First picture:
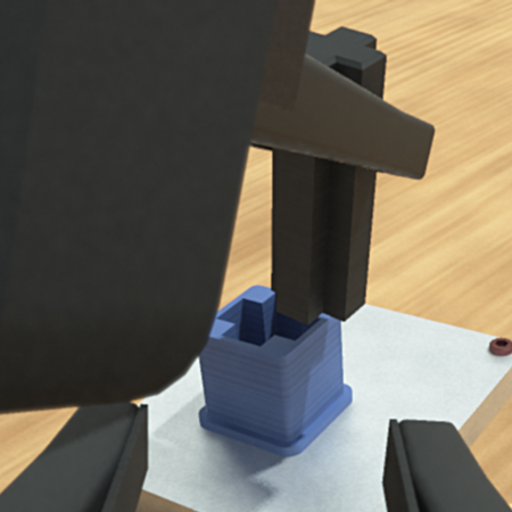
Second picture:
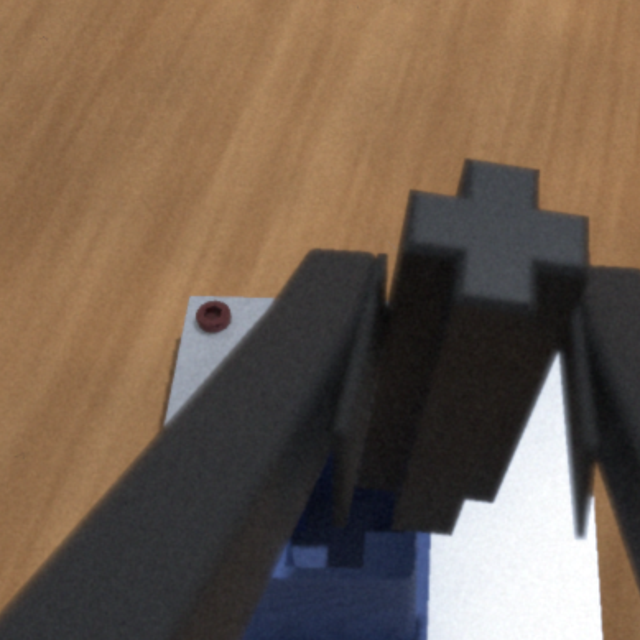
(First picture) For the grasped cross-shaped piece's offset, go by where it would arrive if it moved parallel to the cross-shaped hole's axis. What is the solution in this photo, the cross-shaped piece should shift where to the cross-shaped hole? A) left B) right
A
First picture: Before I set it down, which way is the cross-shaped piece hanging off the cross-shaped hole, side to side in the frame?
Right
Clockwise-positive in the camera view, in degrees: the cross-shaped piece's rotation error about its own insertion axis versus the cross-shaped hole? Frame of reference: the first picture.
2°
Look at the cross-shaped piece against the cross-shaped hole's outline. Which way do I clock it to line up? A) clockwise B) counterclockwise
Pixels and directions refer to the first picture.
B
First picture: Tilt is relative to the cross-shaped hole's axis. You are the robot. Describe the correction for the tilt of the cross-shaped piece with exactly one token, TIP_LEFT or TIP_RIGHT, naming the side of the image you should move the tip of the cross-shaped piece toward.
TIP_RIGHT
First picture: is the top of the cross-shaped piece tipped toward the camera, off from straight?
yes
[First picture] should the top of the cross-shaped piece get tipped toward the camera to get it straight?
no
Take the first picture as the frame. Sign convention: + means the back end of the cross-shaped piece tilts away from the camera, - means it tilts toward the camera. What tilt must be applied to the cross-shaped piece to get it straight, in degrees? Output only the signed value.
+7
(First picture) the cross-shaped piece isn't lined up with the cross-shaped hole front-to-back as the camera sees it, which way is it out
forward, toward the camera
